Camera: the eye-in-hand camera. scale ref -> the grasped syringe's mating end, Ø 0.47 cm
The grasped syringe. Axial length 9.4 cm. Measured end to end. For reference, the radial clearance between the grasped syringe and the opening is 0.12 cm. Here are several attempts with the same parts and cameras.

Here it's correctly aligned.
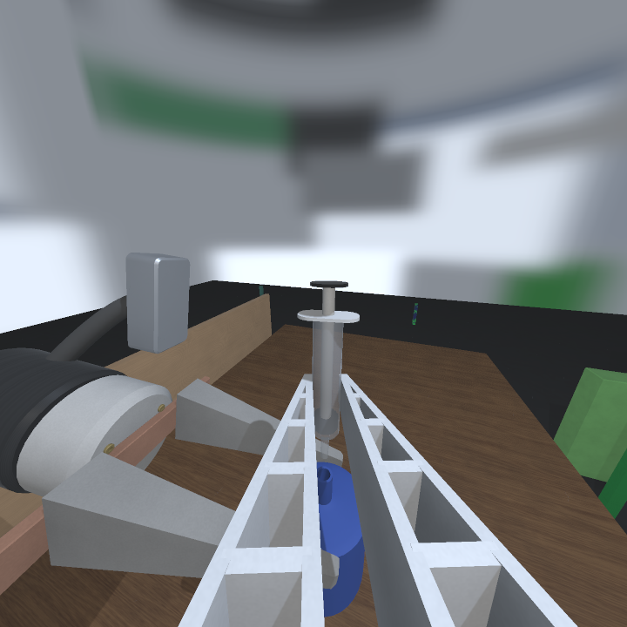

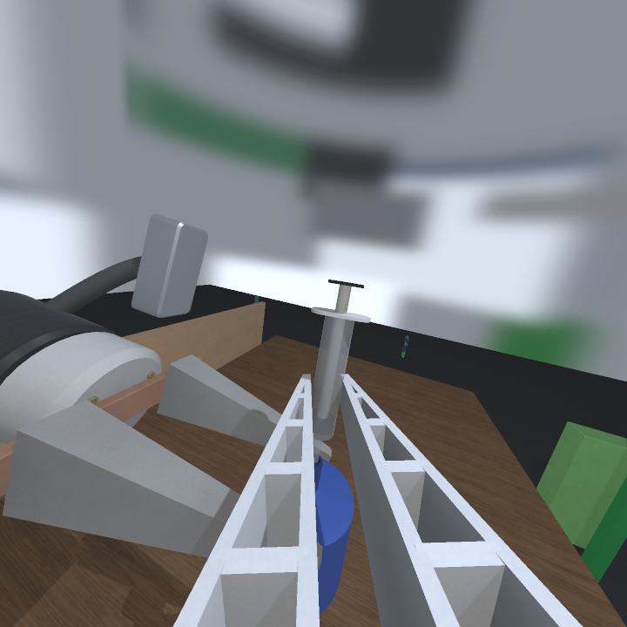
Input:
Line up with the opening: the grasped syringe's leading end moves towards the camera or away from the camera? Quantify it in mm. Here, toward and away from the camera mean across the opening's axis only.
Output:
0 mm

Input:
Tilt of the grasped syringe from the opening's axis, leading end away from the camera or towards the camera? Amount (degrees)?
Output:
0 deg
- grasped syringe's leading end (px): (314, 459)
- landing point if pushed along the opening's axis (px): (314, 460)

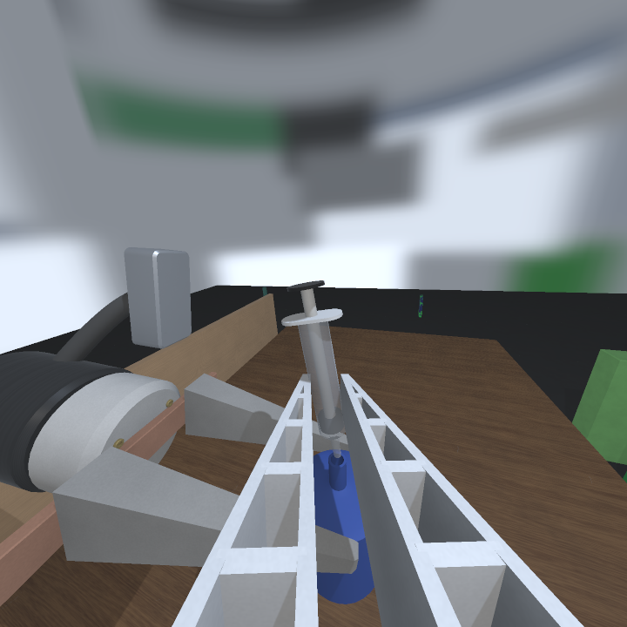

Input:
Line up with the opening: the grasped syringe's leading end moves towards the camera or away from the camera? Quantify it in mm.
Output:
towards, 1 mm
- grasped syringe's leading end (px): (337, 455)
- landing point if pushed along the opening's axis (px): (337, 457)

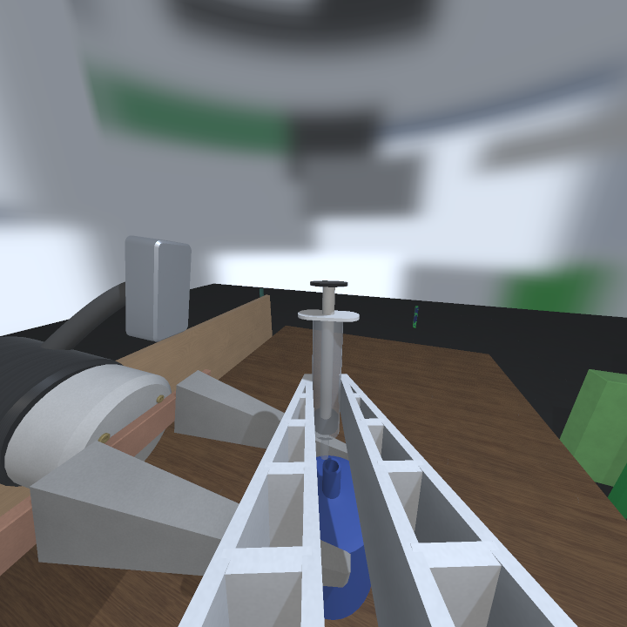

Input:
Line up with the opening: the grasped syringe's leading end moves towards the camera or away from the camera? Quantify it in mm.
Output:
towards, 4 mm

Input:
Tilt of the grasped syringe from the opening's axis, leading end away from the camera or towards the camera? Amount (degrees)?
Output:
0 deg
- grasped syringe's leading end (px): (324, 456)
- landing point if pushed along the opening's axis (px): (324, 458)

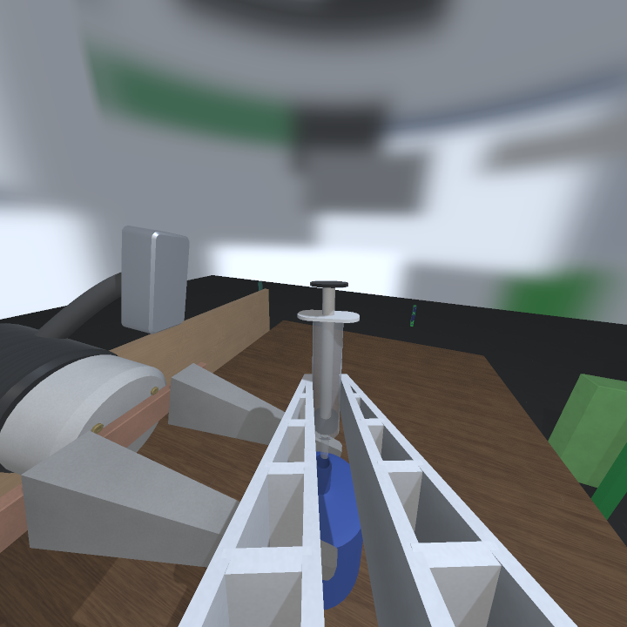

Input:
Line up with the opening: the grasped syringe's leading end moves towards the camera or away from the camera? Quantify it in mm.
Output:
towards, 3 mm

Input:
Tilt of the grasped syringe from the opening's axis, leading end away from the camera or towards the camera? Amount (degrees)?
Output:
0 deg
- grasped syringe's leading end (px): (324, 456)
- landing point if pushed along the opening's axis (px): (324, 457)

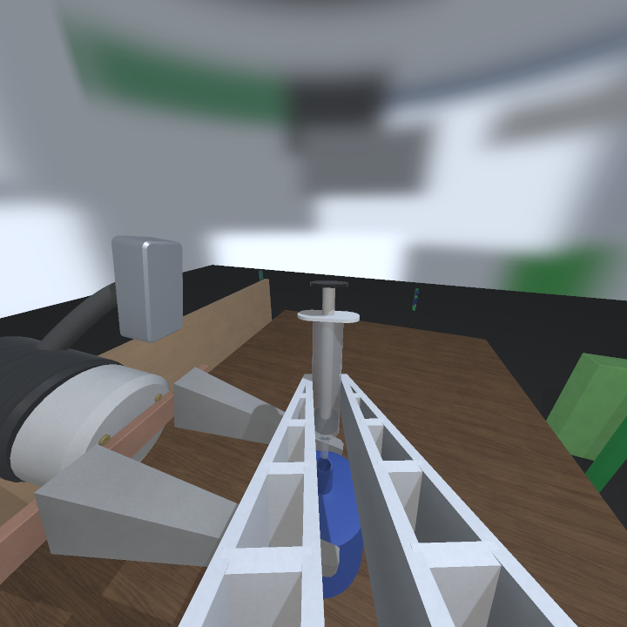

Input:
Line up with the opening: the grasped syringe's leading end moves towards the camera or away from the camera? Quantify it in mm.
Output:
towards, 1 mm

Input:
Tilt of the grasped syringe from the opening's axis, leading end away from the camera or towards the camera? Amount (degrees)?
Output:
towards, 4 deg
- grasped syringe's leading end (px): (324, 456)
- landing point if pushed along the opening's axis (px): (324, 463)

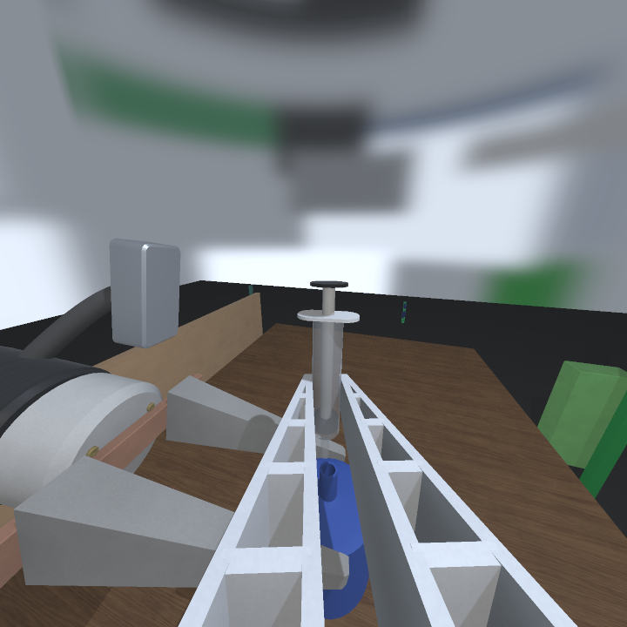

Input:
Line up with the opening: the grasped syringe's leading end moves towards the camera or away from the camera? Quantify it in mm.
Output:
towards, 4 mm

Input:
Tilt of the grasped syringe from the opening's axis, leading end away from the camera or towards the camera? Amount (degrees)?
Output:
0 deg
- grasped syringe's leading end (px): (324, 456)
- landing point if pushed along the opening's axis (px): (324, 462)

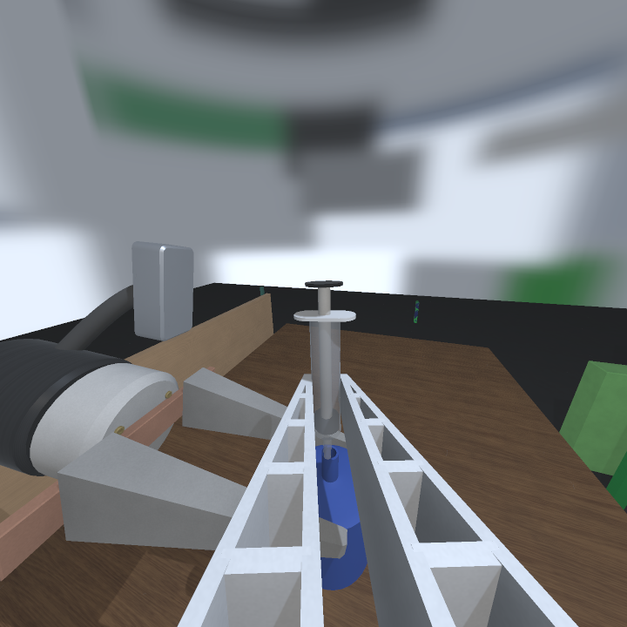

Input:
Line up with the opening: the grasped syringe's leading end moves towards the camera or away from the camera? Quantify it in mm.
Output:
away, 5 mm

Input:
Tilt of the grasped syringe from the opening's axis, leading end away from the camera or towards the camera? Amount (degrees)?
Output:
0 deg
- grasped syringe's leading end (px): (327, 456)
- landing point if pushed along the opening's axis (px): (327, 459)
